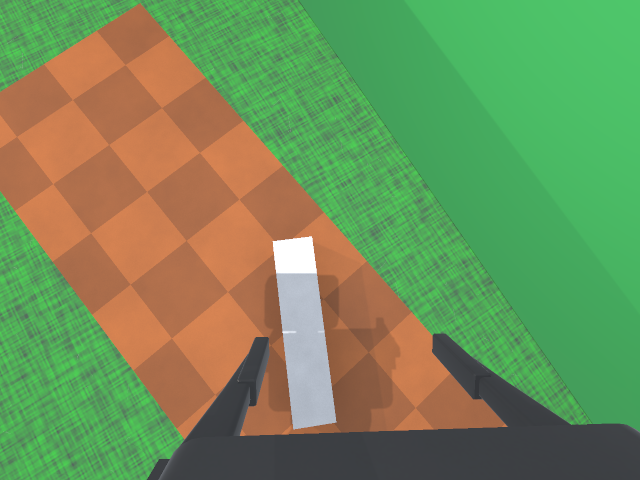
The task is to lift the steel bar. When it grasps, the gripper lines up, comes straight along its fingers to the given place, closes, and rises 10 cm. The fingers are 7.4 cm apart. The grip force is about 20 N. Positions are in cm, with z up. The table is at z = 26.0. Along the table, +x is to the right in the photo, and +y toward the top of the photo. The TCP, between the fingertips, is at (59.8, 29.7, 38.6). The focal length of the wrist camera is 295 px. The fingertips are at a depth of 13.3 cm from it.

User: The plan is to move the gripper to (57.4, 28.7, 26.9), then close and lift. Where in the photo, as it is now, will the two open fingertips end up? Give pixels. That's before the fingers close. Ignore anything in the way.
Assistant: (258, 331) and (346, 330)

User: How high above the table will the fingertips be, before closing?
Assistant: 0.9 cm

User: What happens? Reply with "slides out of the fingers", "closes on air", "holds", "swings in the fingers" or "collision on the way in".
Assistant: holds

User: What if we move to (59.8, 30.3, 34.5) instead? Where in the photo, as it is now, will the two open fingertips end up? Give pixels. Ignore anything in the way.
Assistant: (278, 322) and (403, 320)

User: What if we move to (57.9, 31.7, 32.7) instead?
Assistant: (252, 296) and (364, 294)

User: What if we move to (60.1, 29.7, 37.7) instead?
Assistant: (277, 343) and (430, 340)

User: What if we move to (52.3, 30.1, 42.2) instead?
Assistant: (19, 355) and (252, 350)

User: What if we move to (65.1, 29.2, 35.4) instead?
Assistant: (371, 343) and (501, 340)

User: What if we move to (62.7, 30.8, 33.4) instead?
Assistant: (327, 311) and (443, 309)

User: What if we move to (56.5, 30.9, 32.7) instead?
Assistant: (230, 309) and (344, 307)

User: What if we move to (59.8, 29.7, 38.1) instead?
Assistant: (270, 344) and (427, 341)
